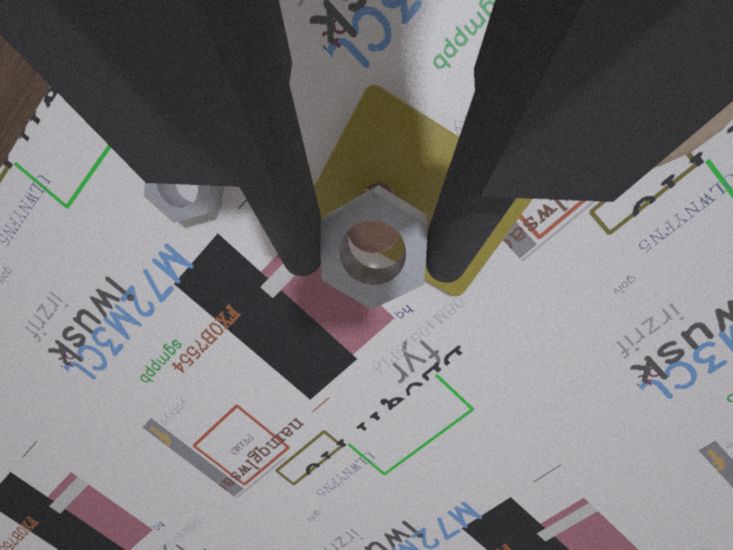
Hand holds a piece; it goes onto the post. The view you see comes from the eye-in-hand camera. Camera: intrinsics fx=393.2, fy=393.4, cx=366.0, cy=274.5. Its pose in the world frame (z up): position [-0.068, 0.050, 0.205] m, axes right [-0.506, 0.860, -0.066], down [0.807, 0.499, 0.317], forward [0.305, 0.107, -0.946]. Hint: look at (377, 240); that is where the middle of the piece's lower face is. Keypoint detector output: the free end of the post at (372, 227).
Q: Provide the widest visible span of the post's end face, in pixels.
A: 52 px
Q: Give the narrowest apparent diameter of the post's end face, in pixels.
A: 51 px
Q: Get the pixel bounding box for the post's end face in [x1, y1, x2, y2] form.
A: [347, 201, 398, 252]
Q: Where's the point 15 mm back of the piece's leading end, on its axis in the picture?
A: (373, 251)
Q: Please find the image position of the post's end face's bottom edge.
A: (372, 252)
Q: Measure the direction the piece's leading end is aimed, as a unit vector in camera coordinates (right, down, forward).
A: [0.12, -0.32, 0.94]
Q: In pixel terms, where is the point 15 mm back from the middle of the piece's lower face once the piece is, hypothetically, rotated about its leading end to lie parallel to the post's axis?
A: (375, 251)
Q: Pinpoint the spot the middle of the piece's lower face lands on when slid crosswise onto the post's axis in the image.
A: (372, 230)
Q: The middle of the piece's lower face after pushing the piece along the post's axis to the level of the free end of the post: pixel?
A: (378, 237)
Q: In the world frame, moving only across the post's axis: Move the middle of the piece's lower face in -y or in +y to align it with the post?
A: -y
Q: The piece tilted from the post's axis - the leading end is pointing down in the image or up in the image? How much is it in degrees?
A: up, 0.6°
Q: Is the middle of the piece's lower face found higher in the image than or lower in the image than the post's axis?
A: lower
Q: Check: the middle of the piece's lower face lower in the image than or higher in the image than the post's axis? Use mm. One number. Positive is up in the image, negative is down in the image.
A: -3.5
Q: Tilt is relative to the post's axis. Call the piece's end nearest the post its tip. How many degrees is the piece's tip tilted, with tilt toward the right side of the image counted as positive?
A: 3.0°
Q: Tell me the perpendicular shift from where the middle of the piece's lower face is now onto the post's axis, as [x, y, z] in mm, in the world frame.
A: [-2.0, -3.4, 0.0]
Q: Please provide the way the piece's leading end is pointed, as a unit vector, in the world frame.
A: [-0.03, 0.04, -1.00]
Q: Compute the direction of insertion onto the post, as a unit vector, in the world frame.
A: [0.00, 0.00, -1.00]
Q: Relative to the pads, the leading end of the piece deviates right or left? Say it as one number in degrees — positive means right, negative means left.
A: 5.0
